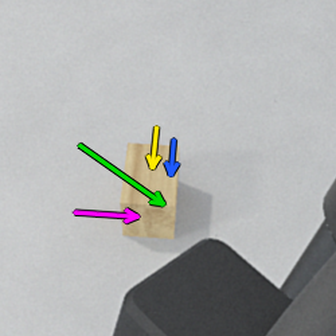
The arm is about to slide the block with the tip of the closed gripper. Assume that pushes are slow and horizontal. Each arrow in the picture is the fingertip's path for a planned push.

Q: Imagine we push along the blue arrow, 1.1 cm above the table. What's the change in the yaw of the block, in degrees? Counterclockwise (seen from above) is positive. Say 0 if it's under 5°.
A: -20
